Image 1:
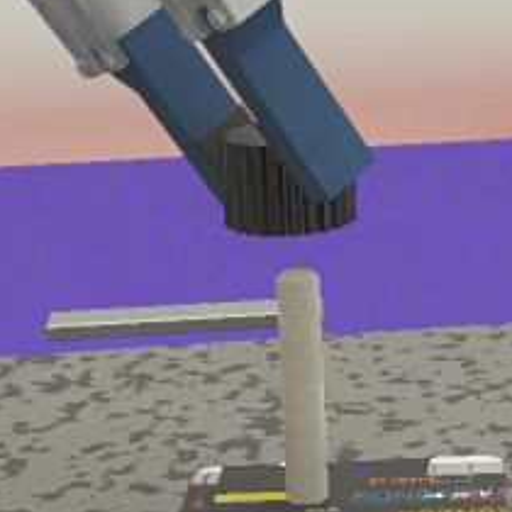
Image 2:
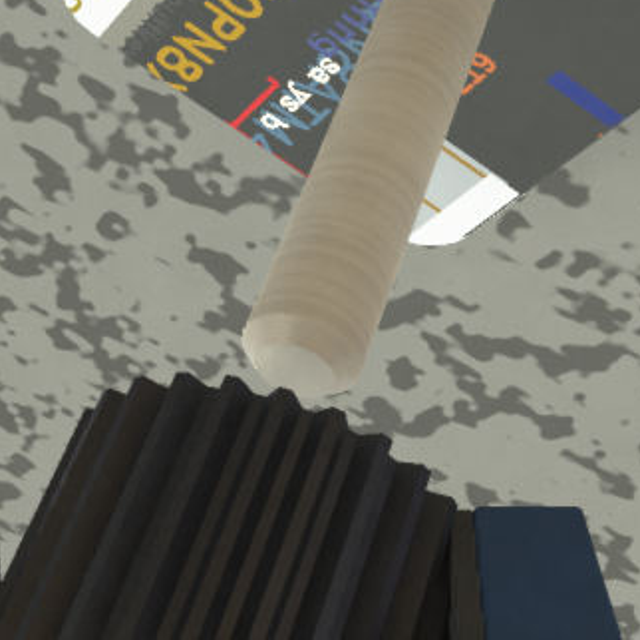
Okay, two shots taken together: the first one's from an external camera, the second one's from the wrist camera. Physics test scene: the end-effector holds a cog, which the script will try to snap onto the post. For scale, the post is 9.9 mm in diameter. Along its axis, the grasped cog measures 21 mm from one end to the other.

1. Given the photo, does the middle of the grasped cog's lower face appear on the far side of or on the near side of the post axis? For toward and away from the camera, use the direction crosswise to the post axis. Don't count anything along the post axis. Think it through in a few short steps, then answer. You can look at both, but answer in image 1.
Image 1: leading end at (290, 220), post at (297, 271)
Image 2: leading end at (270, 504), post at (294, 371)
Let g be the gap along the axis, d the offset away from image 1's camera, and s the offset to the right in image 1
s ≈ -1.0 mm
In image 1 it looks 11.9 mm out along the axis: 0.96 g + 0.26 d = 11.9
In image 2 it looks 1.9 mm across the axis (right is positive): 0.97 d - 0.23 s = 1.9
Solving: g = 11.9 mm, d = 1.7 mm
So: far side
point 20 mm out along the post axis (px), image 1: (293, 188)
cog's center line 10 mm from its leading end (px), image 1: (289, 179)
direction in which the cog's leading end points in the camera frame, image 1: [0.02, 0.99, 0.15]
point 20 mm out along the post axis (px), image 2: (207, 596)
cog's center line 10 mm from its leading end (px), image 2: (224, 625)
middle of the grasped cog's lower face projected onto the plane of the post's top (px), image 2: (318, 375)
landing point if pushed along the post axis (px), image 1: (293, 270)
